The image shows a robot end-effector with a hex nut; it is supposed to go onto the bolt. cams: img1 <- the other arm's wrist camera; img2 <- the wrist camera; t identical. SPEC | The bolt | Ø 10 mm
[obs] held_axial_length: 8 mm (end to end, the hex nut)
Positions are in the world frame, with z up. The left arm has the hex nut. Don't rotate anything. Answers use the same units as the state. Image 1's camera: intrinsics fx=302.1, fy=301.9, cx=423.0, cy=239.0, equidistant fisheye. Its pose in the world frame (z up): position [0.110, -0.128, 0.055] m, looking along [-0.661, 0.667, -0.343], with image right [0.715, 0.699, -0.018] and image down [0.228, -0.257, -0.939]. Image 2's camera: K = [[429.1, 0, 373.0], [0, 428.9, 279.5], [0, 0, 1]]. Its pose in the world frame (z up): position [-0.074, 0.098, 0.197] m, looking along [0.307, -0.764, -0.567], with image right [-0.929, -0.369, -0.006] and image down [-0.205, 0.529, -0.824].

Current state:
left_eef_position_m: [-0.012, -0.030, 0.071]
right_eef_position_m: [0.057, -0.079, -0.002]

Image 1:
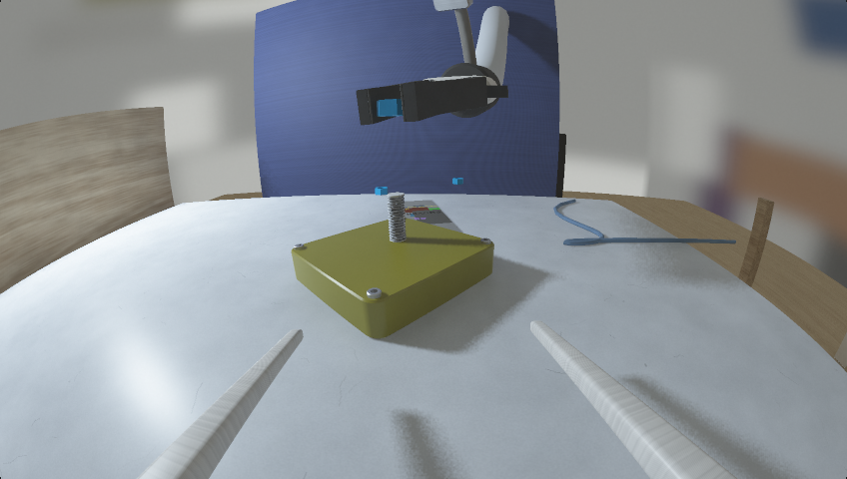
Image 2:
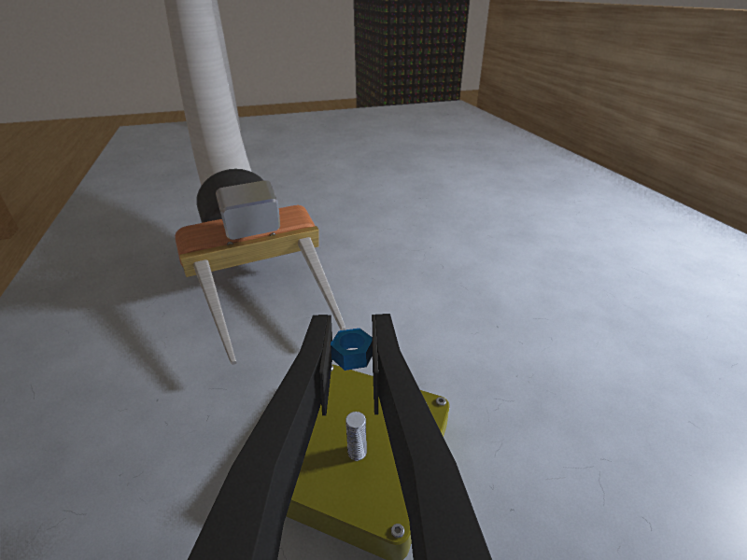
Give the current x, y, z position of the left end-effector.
[-0.012, -0.030, 0.071]
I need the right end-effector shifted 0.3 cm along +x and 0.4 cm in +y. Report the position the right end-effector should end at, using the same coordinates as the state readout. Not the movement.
[0.060, -0.075, -0.002]
